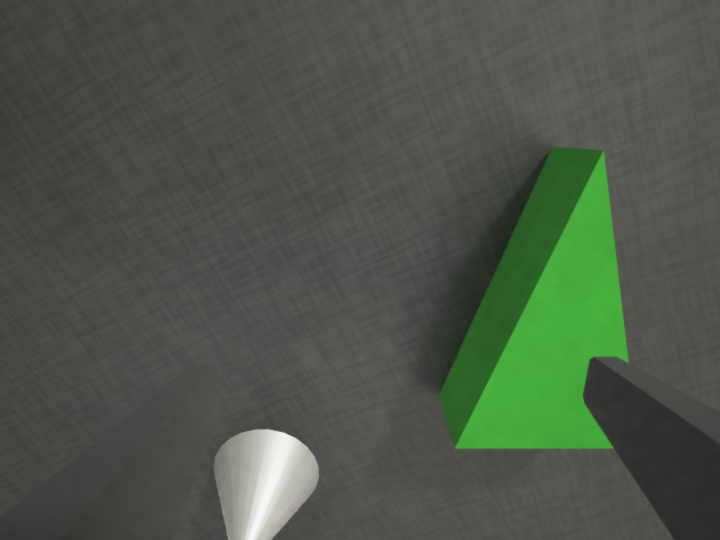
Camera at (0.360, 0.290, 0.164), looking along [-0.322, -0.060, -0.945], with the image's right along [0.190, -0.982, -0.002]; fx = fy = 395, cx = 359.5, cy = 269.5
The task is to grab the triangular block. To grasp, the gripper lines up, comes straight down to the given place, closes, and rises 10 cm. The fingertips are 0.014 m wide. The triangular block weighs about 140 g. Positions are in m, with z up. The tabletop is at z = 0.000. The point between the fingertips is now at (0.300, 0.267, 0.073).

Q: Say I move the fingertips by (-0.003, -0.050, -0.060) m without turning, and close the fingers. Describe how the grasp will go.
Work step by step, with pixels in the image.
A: Open fingertips: (385, 325) and (619, 320)
Their height above the table: 0.014 m
Way in: clear.
The fingers overlap it by 0.021 m from their tips.
Width at the pads: 0.051 m
Once gripped, the pads press on it about 20° from head-on.
Weight: about 140 g
Center of mass: (542, 342), 0.008 m horizontally from the middle of where it's gripped
The pads can hold that.
Answer: It's held firmly, and lifts cleanly.
